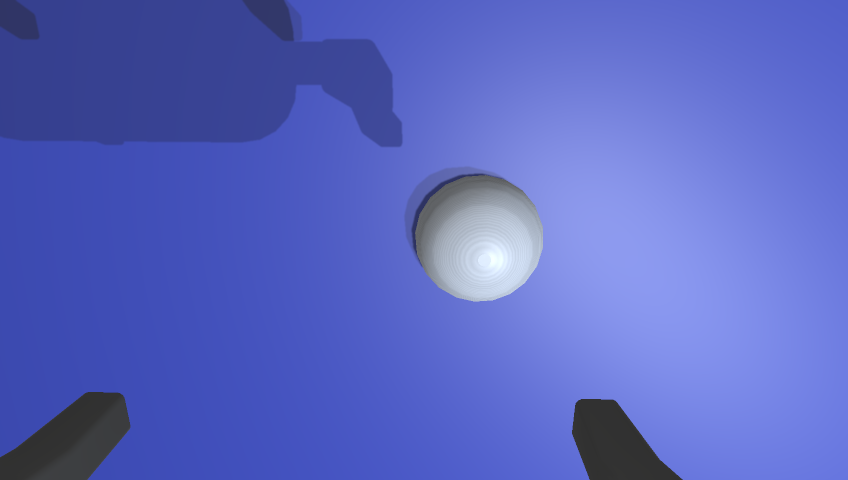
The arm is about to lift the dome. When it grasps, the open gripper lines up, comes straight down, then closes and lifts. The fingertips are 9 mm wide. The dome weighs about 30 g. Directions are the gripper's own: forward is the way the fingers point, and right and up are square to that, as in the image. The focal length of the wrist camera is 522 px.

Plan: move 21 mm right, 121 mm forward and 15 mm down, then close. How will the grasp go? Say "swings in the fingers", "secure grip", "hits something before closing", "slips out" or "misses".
slips out

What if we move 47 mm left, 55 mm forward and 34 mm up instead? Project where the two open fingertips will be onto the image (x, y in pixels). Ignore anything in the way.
(46, 183) and (361, 186)

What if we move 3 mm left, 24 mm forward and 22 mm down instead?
(181, 425) and (527, 430)
